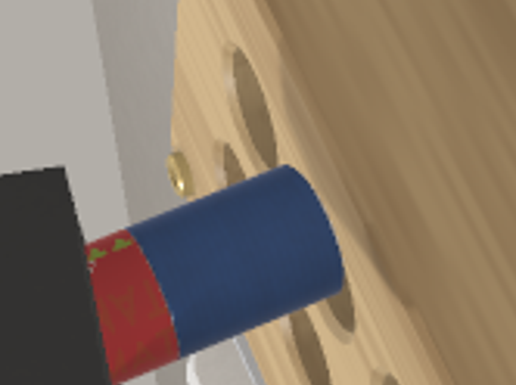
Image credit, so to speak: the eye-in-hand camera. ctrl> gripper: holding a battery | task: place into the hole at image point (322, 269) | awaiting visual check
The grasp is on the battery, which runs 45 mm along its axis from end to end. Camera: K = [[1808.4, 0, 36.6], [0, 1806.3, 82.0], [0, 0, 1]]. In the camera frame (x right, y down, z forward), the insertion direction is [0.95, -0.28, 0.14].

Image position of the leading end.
[314, 226]

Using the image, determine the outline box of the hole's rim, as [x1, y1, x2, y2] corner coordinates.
[295, 203, 351, 335]

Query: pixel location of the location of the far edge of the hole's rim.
[305, 273]

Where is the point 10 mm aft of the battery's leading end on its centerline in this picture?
[194, 276]

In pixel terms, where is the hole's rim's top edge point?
[300, 203]

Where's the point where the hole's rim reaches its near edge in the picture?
[340, 264]

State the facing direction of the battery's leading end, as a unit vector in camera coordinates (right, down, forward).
[0.92, -0.36, 0.15]

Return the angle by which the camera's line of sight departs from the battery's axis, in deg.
75

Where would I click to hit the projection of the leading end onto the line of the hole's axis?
[279, 283]

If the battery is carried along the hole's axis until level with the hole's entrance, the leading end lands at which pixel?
[362, 212]

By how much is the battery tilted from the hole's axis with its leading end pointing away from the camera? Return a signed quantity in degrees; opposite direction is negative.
0

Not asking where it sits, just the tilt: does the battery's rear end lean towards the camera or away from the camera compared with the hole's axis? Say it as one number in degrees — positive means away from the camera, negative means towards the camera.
0

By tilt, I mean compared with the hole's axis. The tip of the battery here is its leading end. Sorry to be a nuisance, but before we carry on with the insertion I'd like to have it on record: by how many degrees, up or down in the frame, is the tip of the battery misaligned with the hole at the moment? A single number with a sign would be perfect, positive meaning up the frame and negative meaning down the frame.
+5°

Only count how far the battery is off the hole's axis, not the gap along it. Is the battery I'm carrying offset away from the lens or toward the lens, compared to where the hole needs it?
It's offset toward the lens.

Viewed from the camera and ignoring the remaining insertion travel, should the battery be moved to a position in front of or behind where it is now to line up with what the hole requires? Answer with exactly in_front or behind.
behind

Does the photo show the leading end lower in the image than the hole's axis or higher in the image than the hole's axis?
Higher

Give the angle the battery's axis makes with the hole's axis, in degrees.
5
